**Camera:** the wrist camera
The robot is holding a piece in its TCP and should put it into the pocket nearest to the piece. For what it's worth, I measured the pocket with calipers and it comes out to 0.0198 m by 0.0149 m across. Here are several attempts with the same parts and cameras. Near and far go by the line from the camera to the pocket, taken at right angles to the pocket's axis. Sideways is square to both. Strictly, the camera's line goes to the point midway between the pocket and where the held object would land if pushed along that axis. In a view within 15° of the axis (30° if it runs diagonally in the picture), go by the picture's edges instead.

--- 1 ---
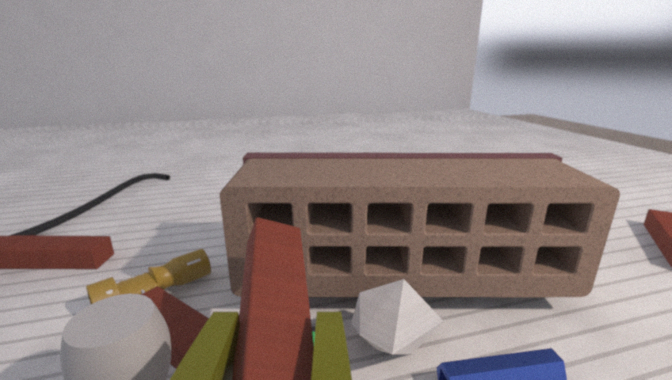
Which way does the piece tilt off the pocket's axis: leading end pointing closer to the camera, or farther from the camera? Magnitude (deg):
3° closer
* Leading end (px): (273, 236)
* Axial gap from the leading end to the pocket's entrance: 13.5 mm

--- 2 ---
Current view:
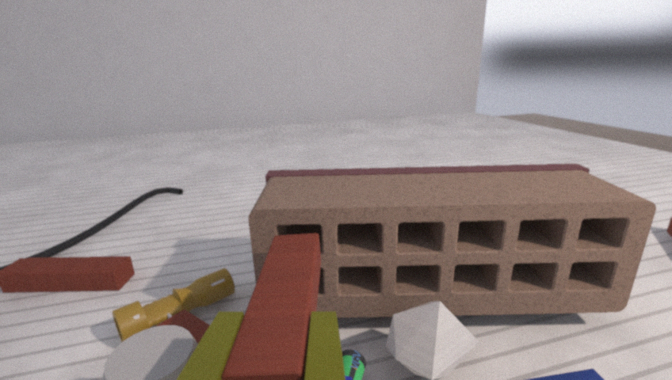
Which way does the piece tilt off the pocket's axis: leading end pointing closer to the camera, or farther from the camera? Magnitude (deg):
0°
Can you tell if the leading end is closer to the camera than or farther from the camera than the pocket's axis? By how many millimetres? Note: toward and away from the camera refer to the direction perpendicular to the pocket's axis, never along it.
0.1 mm farther
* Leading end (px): (297, 248)
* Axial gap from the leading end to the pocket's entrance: 7.2 mm

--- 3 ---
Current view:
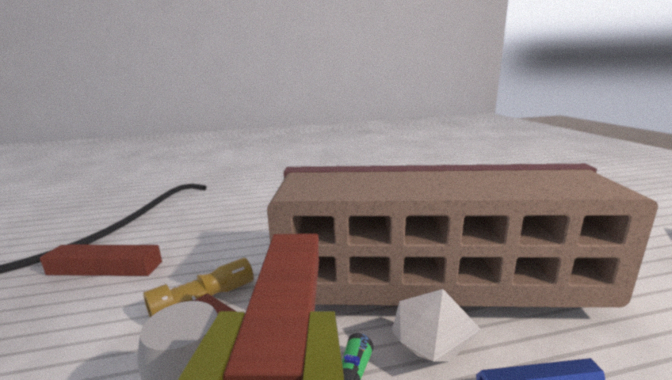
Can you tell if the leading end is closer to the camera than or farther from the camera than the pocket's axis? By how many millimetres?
0.4 mm closer
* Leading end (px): (296, 248)
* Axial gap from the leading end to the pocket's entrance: 20.4 mm

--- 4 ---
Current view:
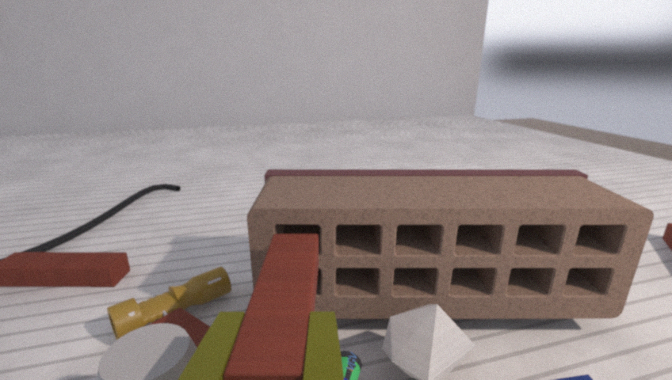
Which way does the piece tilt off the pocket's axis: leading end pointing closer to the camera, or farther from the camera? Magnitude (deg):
0°
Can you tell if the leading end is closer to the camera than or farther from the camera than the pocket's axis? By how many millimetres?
0.0 mm
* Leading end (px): (296, 248)
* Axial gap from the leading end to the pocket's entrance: 6.7 mm

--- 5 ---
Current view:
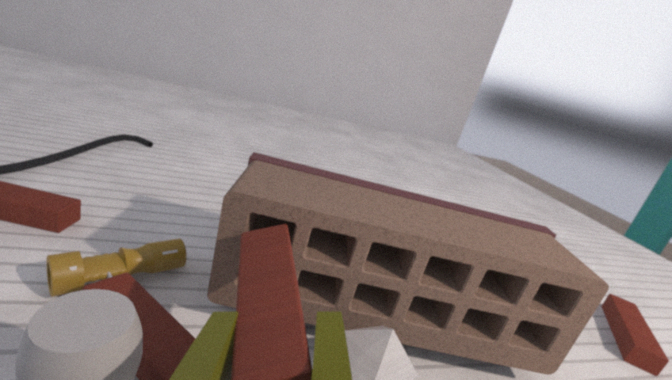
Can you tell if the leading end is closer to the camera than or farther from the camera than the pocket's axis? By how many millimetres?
1.8 mm farther
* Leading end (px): (267, 242)
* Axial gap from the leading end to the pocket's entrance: 4.0 mm

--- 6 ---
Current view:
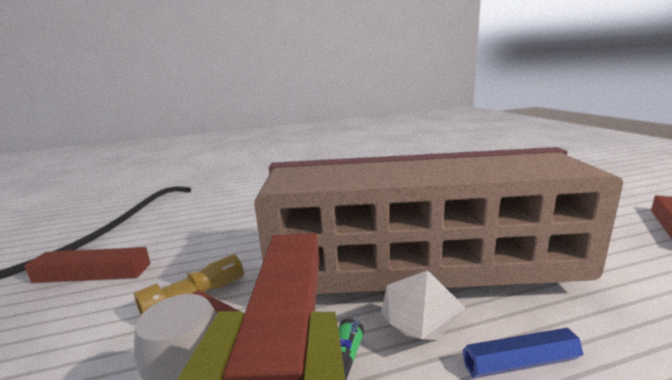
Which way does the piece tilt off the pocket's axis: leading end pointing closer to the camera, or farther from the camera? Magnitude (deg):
0°
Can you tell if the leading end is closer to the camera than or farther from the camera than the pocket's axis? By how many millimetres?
0.1 mm farther
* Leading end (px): (295, 248)
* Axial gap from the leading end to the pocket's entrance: 25.7 mm
